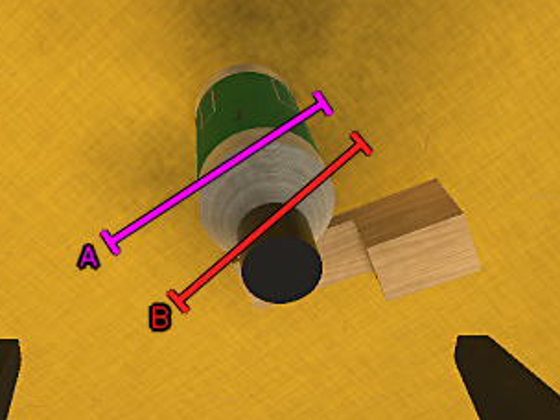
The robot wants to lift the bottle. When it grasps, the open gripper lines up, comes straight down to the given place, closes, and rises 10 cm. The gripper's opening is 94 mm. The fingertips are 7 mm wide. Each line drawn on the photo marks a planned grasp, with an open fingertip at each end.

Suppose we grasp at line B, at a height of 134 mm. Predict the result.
It's held firmly, and lifts cleanly.
